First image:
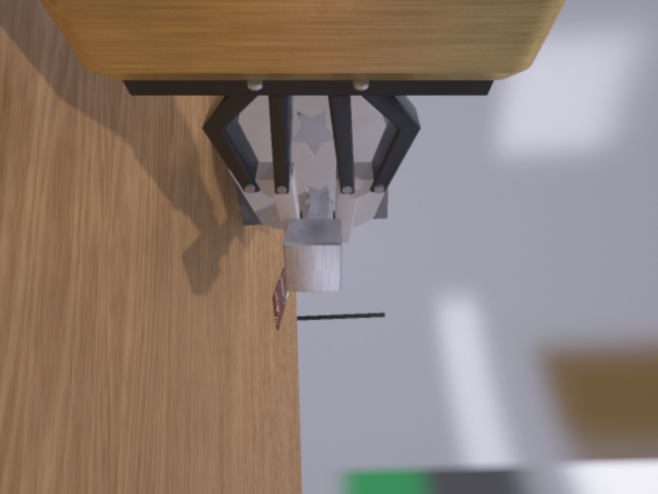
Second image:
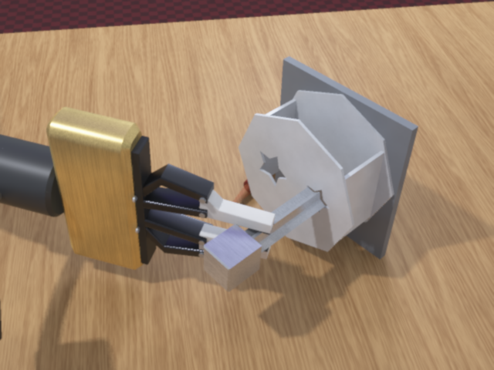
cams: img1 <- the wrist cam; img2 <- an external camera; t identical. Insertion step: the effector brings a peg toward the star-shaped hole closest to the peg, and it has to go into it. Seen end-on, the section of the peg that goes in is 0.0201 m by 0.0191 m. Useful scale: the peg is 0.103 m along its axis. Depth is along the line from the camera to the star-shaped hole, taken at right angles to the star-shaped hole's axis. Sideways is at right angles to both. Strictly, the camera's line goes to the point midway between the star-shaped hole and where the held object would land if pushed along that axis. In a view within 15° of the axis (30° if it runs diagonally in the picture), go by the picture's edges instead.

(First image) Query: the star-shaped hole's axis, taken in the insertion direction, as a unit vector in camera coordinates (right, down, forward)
[0.01, -0.44, 0.90]
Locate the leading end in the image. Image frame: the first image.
[321, 200]
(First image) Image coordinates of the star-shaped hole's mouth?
[317, 199]
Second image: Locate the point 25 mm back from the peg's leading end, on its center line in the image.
[292, 214]
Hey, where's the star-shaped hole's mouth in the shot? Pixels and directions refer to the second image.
[316, 199]
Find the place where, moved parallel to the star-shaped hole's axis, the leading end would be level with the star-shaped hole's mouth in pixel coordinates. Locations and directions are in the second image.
[316, 197]
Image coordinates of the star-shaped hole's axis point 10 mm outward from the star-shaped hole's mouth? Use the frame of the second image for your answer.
[307, 205]
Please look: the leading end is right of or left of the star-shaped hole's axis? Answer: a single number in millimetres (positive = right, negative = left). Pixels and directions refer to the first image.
3
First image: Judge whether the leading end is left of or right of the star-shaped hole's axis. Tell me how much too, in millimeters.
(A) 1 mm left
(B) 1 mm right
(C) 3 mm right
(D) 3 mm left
C
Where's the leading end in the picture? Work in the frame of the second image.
[314, 198]
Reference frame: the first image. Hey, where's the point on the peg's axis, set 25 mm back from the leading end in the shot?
[319, 211]
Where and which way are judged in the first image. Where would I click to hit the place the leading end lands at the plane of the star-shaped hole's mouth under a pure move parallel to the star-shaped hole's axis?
[321, 199]
